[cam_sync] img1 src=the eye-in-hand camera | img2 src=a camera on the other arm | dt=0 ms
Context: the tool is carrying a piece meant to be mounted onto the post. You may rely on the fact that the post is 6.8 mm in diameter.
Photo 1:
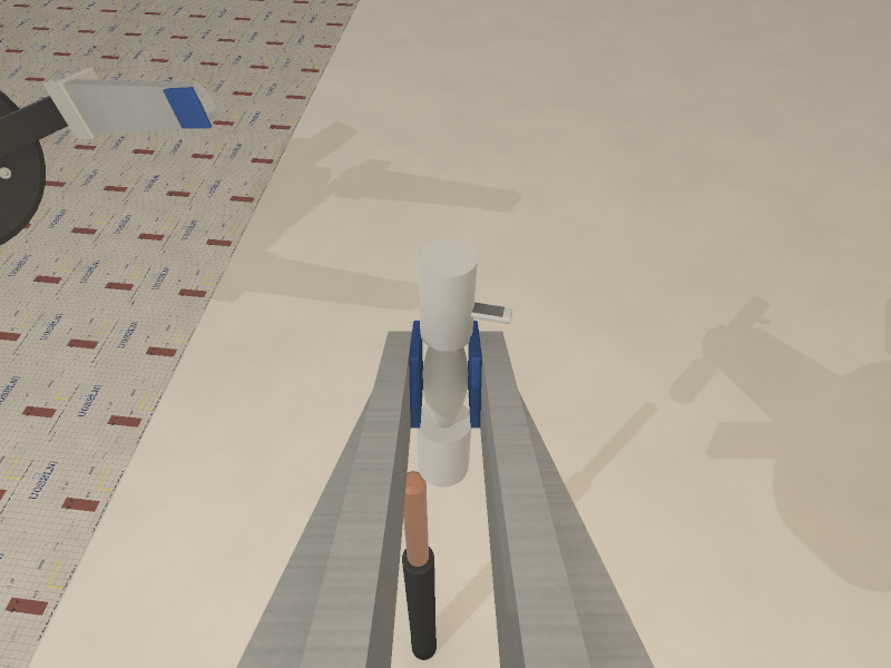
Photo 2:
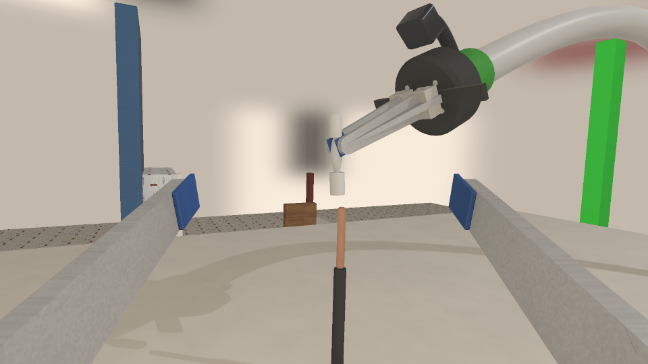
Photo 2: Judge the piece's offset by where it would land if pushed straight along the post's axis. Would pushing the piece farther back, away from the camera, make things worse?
Yes
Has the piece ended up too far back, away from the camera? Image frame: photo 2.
Yes
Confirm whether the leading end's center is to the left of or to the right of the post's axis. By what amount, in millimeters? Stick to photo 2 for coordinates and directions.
Left, 3.9 mm
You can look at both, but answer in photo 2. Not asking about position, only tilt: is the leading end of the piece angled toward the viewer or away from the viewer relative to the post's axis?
Away
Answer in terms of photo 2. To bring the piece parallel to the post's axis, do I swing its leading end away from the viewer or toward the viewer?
Toward
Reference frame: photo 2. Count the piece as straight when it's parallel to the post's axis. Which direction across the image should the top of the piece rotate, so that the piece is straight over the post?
Right
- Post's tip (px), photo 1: x=412, y=480
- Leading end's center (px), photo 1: x=443, y=465
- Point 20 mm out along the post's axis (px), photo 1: x=410, y=439
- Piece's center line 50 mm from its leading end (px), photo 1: x=446, y=320
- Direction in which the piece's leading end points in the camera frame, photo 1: [-0.02, 0.70, 0.71]
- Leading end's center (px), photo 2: x=337, y=194
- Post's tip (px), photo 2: x=341, y=207
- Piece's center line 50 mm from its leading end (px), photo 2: x=335, y=133
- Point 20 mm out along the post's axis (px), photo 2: x=342, y=182
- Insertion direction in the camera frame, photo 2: [-0.02, 1.00, 0.09]
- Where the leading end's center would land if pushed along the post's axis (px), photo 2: x=337, y=205
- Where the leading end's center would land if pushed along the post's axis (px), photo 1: x=443, y=483
